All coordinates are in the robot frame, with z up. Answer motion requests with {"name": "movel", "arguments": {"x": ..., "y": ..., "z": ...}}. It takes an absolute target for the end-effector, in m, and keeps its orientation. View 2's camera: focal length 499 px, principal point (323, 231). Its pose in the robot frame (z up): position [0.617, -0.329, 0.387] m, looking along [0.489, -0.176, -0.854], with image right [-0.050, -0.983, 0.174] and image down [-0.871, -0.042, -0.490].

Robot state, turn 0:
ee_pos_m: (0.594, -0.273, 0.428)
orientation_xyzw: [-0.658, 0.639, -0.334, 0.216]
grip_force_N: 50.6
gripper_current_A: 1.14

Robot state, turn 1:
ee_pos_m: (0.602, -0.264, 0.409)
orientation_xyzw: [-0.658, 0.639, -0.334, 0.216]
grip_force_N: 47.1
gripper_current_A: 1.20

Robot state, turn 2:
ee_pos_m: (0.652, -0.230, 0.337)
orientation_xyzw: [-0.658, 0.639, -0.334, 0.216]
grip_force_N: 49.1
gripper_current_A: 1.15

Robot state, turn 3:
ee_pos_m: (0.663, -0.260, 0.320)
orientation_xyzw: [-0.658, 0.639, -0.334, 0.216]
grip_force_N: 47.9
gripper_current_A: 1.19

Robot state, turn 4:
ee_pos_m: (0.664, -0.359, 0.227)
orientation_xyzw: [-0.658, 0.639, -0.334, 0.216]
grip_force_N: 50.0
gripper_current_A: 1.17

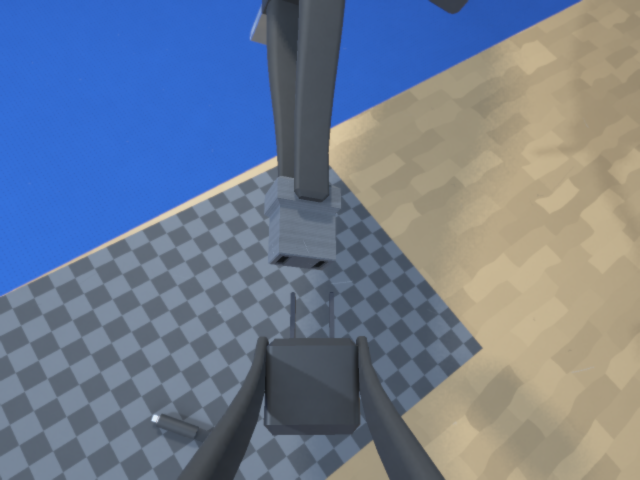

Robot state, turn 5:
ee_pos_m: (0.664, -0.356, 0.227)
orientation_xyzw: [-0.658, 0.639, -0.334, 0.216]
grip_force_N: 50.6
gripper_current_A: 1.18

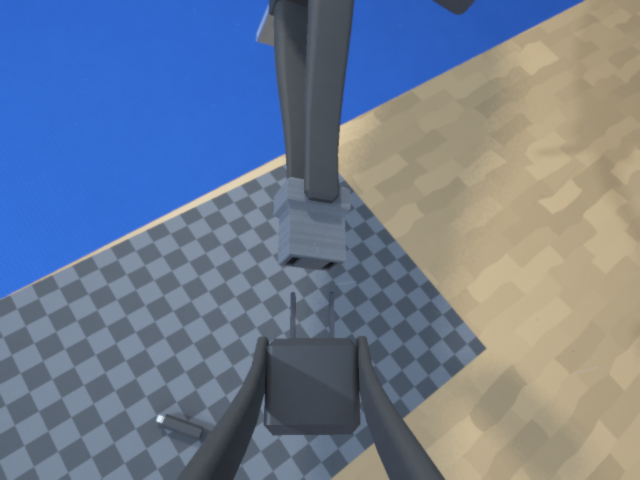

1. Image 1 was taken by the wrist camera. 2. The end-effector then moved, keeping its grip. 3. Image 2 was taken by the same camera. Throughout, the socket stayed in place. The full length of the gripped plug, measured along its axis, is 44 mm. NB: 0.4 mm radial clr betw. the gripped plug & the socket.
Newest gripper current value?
1.18 A
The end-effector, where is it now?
(0.664, -0.356, 0.227)
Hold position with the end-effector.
{"name": "movel", "arguments": {"x": 0.664, "y": -0.356, "z": 0.227}}
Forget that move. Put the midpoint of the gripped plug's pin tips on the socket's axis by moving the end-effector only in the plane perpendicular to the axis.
{"name": "movel", "arguments": {"x": 0.663, "y": -0.354, "z": 0.235}}
